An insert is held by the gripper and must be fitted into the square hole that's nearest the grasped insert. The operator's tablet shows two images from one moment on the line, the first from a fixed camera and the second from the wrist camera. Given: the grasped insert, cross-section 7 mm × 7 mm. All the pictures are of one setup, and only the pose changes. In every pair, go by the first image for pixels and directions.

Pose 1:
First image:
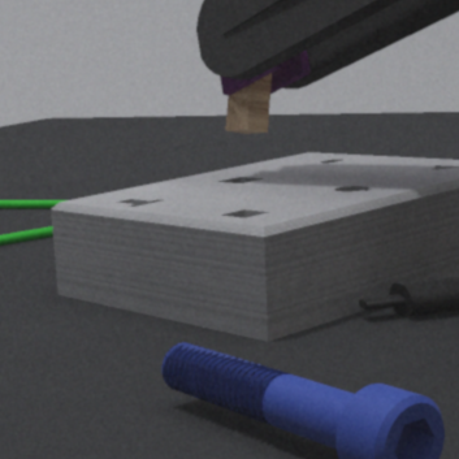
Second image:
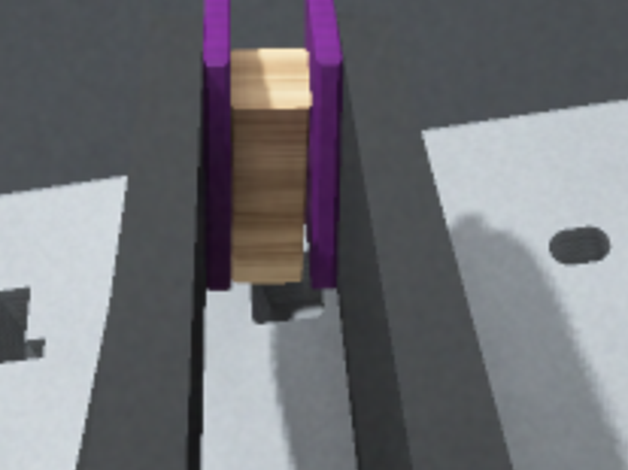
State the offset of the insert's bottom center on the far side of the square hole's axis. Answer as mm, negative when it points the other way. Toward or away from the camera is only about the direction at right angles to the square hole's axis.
-1

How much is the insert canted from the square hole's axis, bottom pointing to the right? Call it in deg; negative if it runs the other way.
-6

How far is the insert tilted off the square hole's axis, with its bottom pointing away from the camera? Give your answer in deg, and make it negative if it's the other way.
-12

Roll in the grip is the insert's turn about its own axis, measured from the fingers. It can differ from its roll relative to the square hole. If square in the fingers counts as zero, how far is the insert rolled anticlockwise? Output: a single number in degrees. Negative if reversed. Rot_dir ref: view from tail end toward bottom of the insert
0

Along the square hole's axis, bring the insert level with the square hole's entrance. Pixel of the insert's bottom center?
(248,180)

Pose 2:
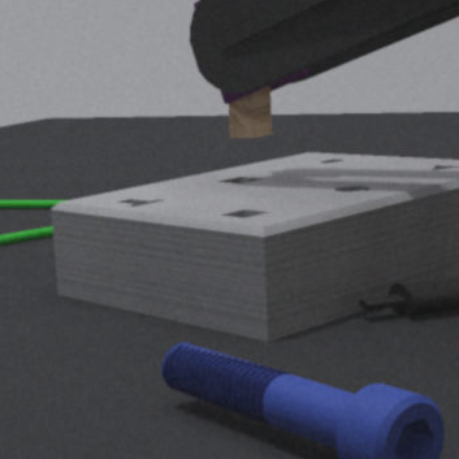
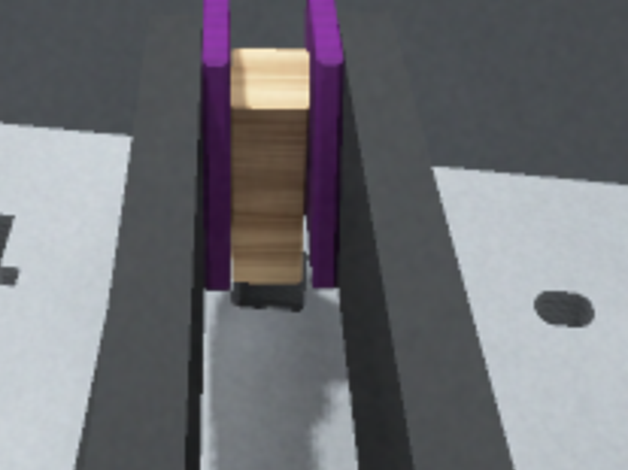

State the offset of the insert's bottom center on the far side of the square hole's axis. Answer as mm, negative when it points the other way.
-3

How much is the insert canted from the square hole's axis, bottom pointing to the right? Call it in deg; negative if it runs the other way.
0

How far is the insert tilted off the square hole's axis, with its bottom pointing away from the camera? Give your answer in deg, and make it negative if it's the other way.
0

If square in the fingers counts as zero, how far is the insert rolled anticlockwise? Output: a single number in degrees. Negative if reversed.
-2

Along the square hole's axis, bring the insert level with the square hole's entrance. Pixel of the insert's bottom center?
(252,181)

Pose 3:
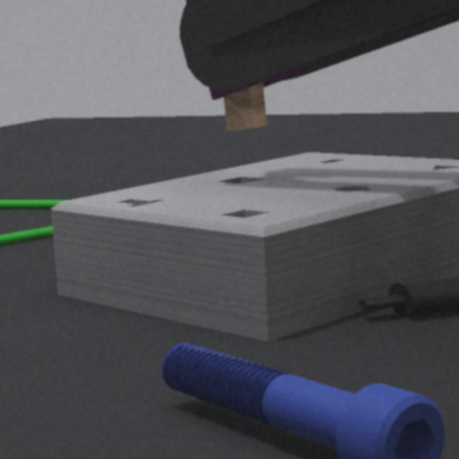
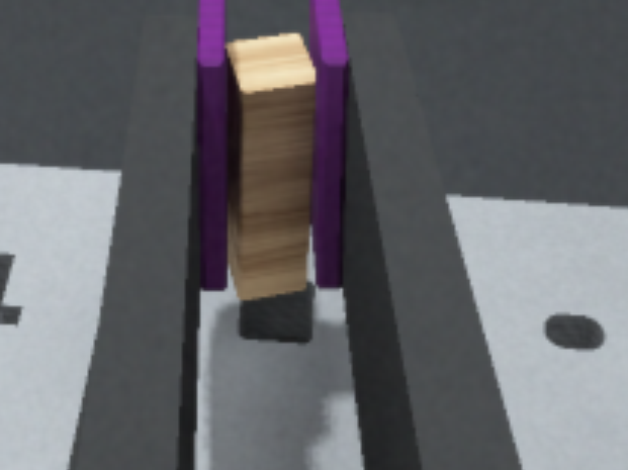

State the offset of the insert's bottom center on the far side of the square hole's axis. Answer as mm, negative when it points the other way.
-4

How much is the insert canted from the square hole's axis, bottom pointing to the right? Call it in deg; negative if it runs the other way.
4

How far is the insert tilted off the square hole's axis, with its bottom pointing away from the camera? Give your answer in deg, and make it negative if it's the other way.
-4

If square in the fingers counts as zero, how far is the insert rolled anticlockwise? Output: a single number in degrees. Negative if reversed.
12

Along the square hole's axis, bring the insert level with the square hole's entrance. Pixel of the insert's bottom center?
(249,181)
